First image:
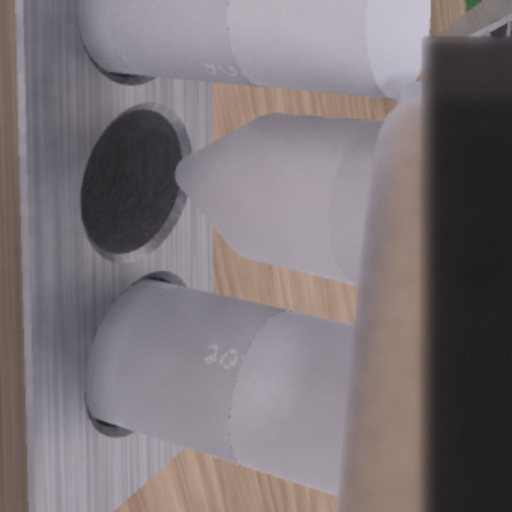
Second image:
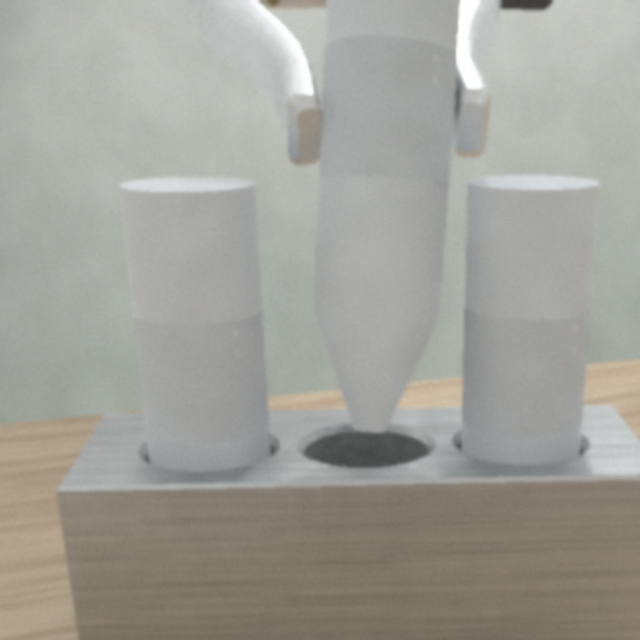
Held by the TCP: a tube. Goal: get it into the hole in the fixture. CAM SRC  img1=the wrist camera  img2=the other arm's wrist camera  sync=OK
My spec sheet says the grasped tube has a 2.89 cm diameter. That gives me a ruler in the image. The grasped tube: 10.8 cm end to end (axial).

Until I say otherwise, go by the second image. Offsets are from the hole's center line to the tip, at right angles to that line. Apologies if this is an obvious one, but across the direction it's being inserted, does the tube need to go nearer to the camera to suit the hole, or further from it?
further
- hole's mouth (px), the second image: [366, 444]
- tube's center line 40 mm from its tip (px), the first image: [324, 194]
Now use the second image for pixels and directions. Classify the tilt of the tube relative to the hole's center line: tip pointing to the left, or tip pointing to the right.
left
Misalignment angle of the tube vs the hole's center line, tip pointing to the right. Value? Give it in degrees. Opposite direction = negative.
-4
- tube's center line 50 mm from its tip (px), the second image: [382, 205]
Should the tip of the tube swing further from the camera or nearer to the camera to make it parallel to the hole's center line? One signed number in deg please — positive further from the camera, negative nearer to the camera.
+13
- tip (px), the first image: [188, 172]
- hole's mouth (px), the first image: [141, 181]
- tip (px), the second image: [369, 430]
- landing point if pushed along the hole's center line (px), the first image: [166, 169]
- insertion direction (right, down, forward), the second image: [0.00, 0.90, 0.45]
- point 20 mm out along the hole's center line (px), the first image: [219, 194]
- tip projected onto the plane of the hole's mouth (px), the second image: [369, 455]
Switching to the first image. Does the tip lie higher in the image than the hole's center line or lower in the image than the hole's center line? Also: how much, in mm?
higher, 3.4 mm
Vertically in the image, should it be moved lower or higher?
Lower
